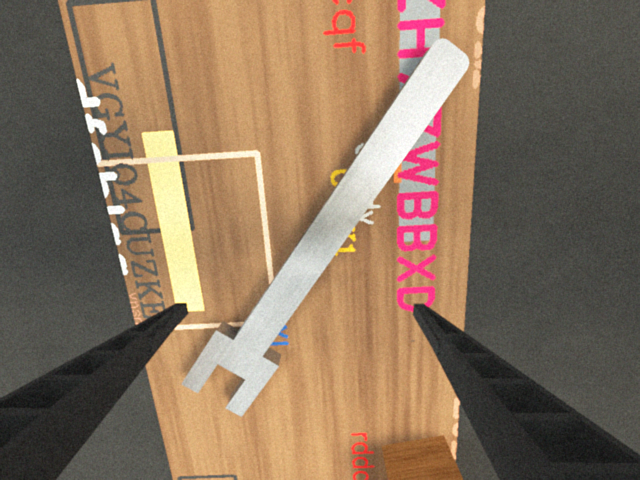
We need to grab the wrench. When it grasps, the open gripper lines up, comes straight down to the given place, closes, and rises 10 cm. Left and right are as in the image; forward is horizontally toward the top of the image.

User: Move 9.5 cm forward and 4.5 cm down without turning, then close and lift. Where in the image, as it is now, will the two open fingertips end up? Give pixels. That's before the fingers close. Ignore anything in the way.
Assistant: [206, 85] and [400, 84]

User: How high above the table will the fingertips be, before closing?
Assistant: 0.6 cm

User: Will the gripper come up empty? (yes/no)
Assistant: yes

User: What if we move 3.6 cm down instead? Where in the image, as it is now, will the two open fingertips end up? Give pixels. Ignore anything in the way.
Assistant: [217, 276] and [393, 277]
